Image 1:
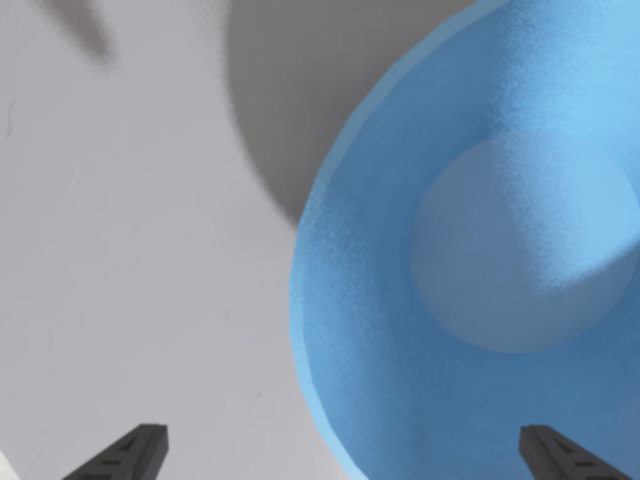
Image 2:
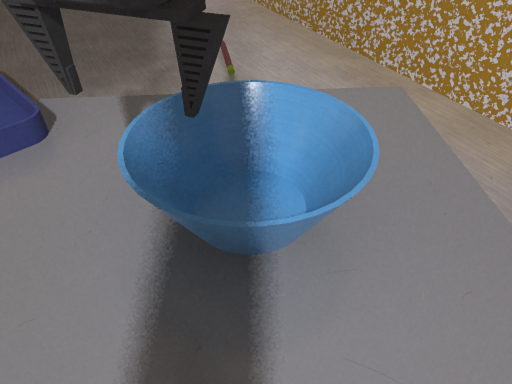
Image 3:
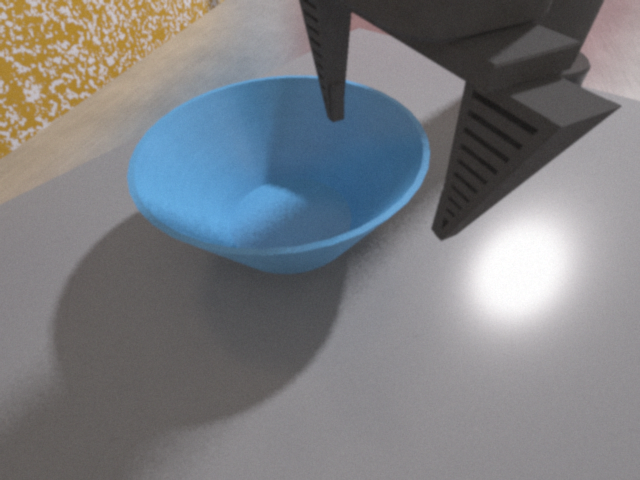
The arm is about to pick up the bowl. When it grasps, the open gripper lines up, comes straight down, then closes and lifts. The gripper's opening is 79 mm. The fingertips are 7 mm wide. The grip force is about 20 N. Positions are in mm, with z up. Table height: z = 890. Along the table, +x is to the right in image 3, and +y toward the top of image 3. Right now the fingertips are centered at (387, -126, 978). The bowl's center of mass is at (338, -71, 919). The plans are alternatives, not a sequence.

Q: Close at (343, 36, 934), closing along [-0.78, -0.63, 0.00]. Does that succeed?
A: No.

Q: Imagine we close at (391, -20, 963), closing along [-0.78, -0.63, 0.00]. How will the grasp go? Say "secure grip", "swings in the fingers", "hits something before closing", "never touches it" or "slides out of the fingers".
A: never touches it

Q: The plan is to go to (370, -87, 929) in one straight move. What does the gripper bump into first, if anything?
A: The bowl

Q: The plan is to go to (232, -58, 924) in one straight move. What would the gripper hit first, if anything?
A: The bowl

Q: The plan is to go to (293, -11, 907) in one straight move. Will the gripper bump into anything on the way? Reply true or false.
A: true
